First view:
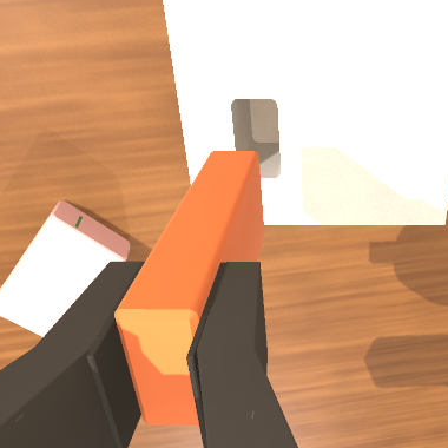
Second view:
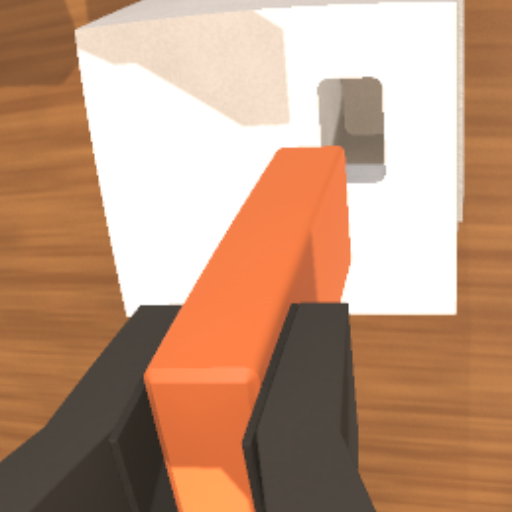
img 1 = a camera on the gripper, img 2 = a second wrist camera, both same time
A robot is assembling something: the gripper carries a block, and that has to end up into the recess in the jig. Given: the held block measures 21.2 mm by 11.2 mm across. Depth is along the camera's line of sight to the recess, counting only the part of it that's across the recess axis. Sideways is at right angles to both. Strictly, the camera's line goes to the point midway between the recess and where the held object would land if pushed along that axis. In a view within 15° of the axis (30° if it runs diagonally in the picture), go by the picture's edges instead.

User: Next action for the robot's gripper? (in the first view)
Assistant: It's lined up and straight, so guide it straight in.
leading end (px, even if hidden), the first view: [239, 194]
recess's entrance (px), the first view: [256, 140]
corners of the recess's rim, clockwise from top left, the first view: [230, 98], [277, 98], [281, 178], [238, 178]
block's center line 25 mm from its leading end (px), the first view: [220, 241]
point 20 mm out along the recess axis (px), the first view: [248, 162]
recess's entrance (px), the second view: [351, 131]
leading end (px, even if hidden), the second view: [315, 205]
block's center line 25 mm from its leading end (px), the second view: [288, 272]
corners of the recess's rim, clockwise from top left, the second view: [316, 78], [382, 76], [386, 182], [323, 183]
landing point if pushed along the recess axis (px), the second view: [347, 131]
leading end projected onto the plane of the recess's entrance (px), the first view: [259, 140]
